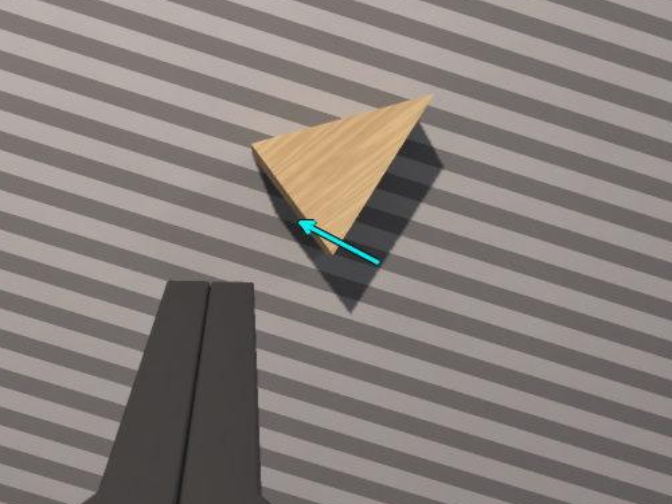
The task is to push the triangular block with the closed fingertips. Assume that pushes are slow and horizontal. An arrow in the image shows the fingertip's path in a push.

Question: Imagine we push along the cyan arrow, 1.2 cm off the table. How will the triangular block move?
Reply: It slides, and turns clockwise by about 35° (seen from above).
